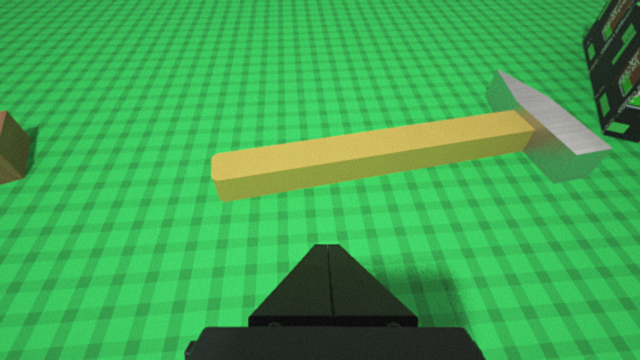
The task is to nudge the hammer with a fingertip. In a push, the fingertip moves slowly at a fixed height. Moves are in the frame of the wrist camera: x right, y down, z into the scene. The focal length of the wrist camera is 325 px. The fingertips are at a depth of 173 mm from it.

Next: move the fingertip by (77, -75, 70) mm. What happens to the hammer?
It slides, and turns clockwise by about 15° (seen from above).

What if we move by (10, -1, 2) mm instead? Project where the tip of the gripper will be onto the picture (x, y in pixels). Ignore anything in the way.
(345, 247)

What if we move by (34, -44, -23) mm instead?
(400, 166)

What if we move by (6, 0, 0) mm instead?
(337, 251)

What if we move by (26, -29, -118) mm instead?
(491, 230)
